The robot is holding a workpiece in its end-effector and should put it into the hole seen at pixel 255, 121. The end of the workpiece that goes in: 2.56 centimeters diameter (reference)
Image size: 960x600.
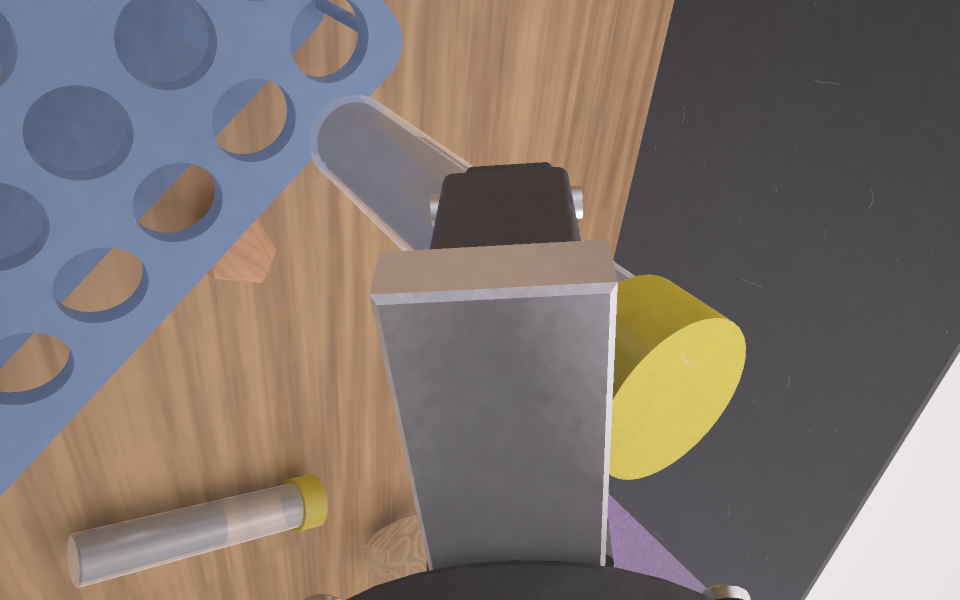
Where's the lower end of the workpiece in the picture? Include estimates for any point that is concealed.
[351, 138]
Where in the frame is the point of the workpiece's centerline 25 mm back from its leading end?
[389, 169]
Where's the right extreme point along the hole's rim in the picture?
[295, 110]
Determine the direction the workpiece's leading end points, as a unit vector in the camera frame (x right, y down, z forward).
[-0.52, -0.48, 0.70]
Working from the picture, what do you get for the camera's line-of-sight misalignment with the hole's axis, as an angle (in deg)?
30
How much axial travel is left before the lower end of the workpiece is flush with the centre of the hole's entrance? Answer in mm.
43.1 mm
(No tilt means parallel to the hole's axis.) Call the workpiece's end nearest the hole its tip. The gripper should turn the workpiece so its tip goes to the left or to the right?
So the tip goes to the left.
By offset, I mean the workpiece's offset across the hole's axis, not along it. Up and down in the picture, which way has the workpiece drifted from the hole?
Up
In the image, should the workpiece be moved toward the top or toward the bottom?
Bottom
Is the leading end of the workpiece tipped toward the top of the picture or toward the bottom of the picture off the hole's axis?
Down
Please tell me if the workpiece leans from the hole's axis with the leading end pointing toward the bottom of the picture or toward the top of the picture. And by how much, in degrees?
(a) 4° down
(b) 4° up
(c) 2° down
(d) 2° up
a
